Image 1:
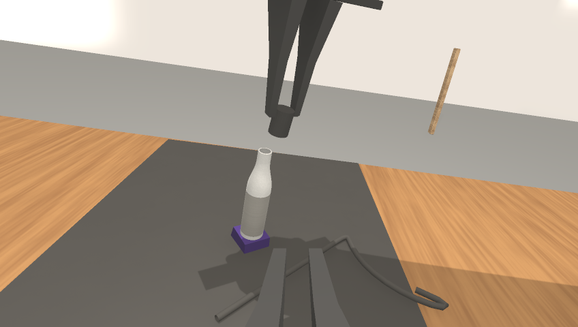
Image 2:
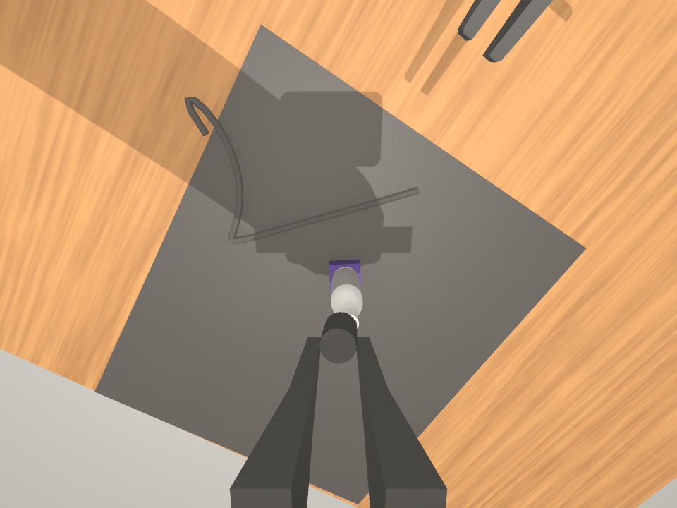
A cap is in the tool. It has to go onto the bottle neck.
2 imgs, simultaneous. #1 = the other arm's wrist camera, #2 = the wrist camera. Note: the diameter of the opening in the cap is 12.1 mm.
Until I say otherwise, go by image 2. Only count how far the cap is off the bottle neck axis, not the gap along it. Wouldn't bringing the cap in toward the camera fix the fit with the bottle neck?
No
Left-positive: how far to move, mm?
-4.1 mm
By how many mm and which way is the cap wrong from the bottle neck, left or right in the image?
4.1 mm left
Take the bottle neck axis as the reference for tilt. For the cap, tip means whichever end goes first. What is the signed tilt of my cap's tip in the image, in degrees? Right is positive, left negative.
3.7°
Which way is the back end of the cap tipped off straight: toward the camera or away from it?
The back end is tipped toward the camera.
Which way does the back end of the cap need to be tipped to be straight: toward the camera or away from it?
The back end needs to be tipped away from the camera.
